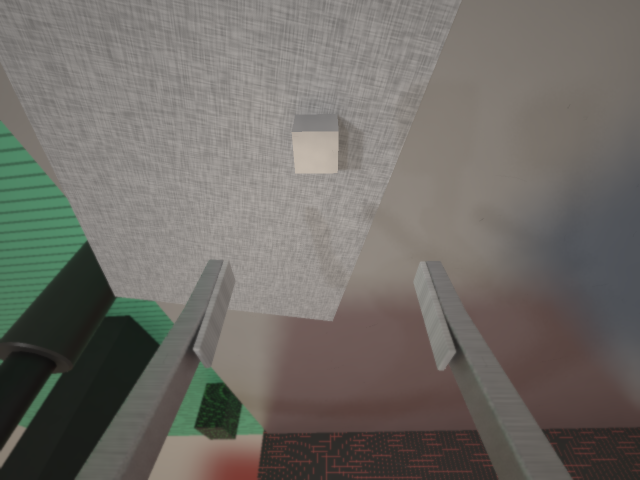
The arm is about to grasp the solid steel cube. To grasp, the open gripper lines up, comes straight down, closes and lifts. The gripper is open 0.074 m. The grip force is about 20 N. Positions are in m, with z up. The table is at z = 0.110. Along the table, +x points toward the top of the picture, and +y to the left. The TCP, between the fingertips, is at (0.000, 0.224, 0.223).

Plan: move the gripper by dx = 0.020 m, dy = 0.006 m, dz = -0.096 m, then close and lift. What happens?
It's held firmly, and lifts cleanly.

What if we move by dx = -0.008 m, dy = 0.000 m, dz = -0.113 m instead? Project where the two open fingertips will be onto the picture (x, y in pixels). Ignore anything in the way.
(272, 156) and (377, 156)

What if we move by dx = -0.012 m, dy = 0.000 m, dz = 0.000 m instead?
(238, 288) and (409, 289)

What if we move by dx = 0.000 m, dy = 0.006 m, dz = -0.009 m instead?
(223, 254) and (397, 255)

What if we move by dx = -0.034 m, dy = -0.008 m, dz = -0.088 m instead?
(283, 208) and (388, 208)
